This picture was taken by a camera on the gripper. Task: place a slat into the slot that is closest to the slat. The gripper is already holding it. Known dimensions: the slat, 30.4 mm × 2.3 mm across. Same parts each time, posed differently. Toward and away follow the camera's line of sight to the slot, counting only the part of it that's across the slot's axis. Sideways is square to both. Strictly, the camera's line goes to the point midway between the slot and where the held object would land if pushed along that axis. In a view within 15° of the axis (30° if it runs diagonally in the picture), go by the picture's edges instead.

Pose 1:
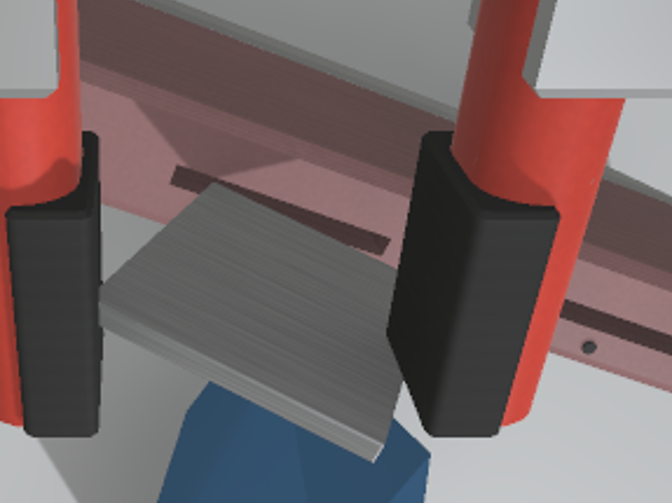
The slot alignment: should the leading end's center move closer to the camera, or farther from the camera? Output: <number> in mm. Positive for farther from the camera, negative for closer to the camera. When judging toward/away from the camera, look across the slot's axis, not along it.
-2
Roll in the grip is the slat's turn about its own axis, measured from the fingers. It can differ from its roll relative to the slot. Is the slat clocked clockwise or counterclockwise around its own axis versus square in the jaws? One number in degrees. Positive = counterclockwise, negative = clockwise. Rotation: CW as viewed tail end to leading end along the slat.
-19
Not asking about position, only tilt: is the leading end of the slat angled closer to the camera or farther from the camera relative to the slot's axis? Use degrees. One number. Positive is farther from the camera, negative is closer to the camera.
14
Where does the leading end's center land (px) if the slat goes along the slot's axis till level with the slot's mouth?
(309, 217)
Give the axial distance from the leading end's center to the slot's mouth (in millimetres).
7 mm

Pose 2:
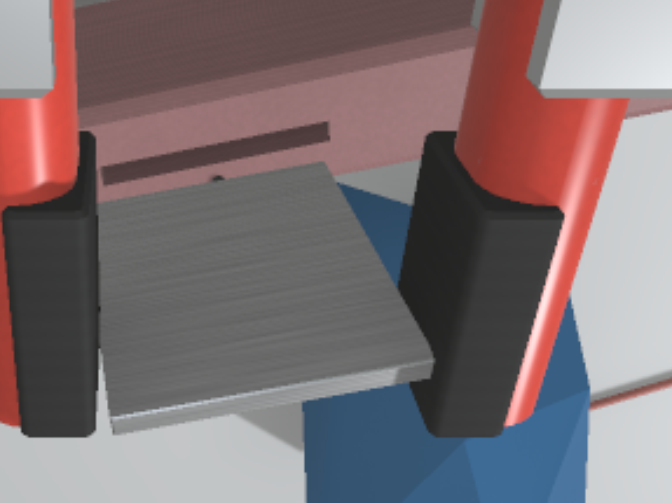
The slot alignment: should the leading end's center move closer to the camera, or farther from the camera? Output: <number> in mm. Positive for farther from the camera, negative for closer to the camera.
1
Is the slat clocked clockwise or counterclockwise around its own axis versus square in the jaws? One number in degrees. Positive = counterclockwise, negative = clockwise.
8
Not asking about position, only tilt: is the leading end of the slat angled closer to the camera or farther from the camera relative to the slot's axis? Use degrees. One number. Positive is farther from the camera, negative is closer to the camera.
0
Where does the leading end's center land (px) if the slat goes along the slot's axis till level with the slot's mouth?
(197, 147)
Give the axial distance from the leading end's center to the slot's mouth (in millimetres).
12 mm

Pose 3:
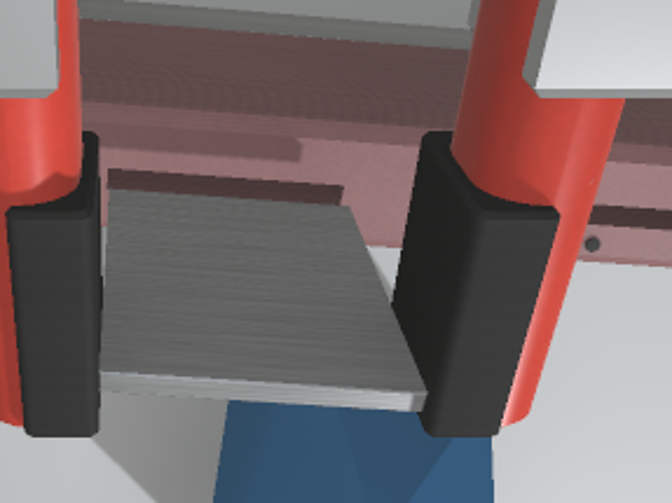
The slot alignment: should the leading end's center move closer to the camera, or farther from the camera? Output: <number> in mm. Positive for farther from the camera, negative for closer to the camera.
0
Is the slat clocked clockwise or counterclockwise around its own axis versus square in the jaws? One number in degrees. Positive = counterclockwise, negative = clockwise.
-4
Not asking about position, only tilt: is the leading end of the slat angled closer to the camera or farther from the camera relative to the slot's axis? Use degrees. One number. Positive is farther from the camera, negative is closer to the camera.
0
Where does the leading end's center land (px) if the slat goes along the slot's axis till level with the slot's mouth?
(225, 187)
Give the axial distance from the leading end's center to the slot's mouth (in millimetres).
6 mm

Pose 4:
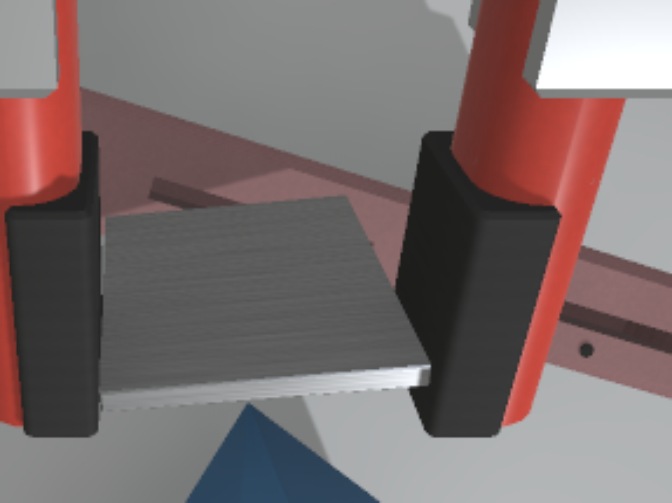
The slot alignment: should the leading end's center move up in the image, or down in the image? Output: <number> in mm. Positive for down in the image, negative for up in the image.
1
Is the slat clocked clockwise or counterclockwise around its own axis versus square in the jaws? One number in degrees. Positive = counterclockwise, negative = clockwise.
5
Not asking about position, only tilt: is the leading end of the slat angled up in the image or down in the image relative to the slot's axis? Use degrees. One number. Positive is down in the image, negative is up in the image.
-16
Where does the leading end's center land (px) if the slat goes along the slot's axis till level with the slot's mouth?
(221, 210)
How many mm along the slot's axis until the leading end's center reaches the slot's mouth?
Can't tell exactly when looking along the axis: roughly 1 to 15 mm. A side view would settle it.

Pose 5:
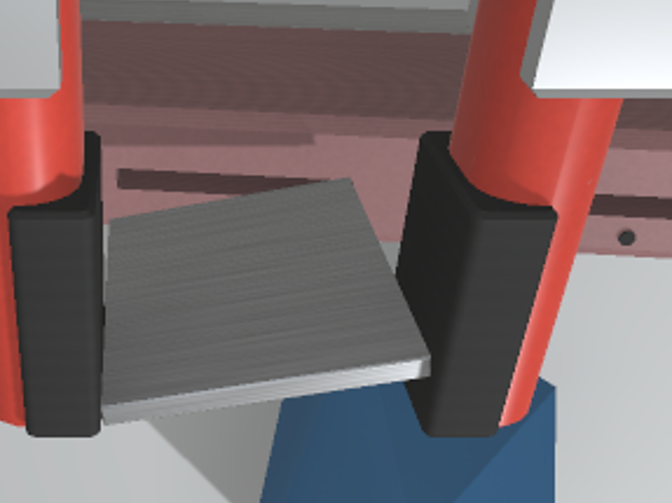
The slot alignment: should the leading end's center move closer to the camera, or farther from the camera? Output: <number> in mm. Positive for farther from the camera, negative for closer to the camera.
0
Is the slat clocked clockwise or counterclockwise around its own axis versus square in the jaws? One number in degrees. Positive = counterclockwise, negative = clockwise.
11
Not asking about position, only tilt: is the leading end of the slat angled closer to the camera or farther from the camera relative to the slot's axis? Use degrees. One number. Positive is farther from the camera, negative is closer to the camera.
1
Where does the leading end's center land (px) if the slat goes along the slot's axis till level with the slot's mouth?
(231, 184)
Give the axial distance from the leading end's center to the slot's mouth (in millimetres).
7 mm

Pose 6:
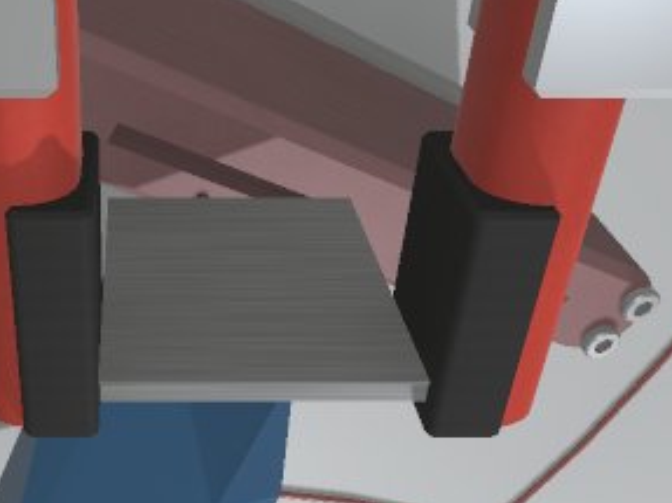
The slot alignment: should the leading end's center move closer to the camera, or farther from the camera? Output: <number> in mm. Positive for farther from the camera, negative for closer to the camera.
-2
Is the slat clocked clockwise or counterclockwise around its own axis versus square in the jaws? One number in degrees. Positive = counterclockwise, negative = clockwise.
0
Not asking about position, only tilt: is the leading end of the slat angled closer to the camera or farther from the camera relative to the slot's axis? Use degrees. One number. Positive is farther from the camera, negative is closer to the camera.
15
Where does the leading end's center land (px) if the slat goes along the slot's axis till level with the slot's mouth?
(221, 189)
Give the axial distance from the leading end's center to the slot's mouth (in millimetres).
4 mm

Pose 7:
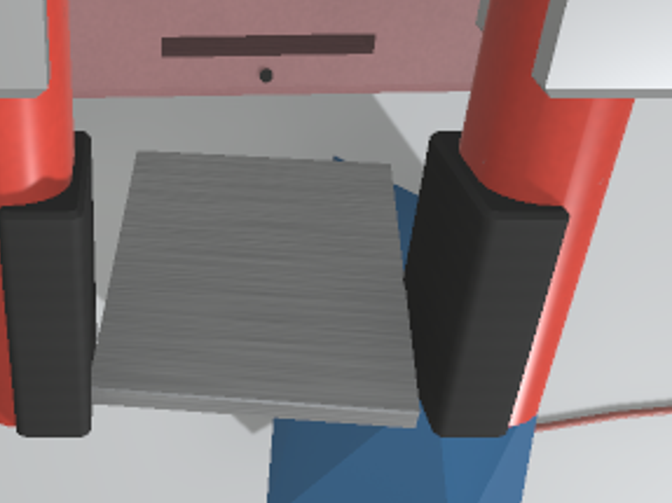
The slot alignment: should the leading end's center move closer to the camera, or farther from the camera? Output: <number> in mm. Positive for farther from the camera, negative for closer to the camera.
-3
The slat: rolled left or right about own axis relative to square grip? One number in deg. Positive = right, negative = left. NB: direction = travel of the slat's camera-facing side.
-1
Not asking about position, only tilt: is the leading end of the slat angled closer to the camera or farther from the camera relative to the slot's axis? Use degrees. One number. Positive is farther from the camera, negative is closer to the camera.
-7
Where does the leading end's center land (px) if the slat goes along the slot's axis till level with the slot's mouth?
(238, 79)
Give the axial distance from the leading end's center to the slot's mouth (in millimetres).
33 mm

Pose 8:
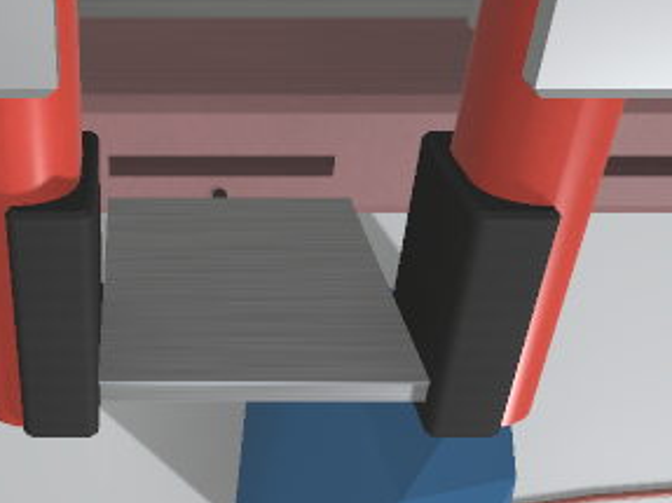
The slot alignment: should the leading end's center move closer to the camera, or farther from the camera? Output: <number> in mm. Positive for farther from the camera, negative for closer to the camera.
0
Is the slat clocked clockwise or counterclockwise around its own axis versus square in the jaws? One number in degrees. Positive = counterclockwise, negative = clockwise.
0
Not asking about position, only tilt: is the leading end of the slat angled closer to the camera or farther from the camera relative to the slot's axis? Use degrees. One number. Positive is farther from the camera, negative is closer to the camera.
0
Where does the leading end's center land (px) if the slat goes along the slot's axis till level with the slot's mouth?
(221, 166)
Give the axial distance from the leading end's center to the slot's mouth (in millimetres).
13 mm
